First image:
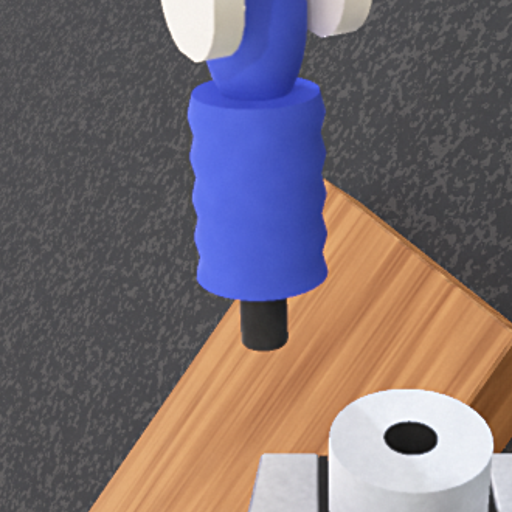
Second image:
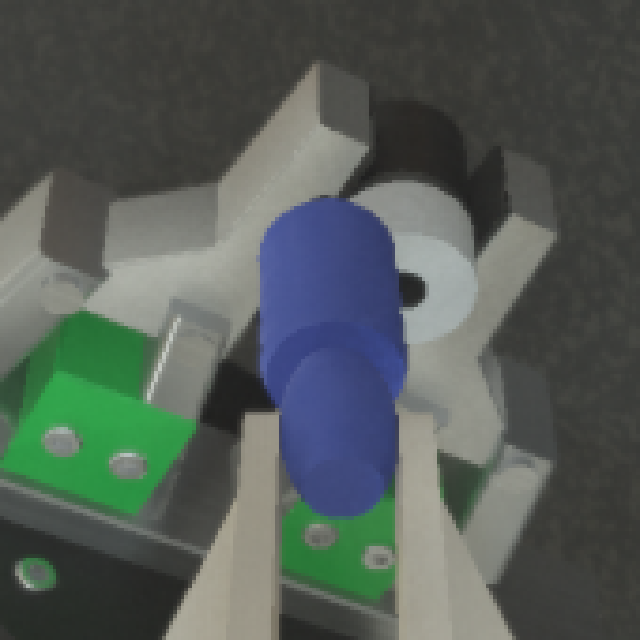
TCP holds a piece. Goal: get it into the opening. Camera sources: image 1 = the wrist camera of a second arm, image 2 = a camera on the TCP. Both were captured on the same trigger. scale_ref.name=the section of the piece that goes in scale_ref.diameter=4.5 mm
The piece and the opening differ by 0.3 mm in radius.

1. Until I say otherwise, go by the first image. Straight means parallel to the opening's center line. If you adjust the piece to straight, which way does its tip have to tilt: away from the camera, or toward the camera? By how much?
Away from the camera, 7 degrees
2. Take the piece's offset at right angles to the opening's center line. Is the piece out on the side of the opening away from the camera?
Yes
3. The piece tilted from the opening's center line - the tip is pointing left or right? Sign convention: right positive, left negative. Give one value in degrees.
+1
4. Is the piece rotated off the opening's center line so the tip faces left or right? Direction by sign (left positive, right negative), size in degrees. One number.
-1
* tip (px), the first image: [264, 340]
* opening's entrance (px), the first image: [410, 437]
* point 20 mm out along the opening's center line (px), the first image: [420, 246]
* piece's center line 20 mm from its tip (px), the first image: [257, 139]
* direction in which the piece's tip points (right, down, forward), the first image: [0.02, 0.93, 0.37]
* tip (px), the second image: [324, 214]
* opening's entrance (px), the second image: [403, 291]
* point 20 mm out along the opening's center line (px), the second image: [408, 434]
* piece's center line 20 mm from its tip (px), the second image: [333, 344]
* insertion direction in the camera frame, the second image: [0.00, -0.73, 0.68]
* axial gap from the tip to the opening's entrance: 5.1 mm
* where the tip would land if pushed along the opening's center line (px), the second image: [324, 180]
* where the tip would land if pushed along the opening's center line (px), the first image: [265, 384]
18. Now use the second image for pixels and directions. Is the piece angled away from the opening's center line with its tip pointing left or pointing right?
left
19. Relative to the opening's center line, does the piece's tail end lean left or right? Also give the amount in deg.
3° right
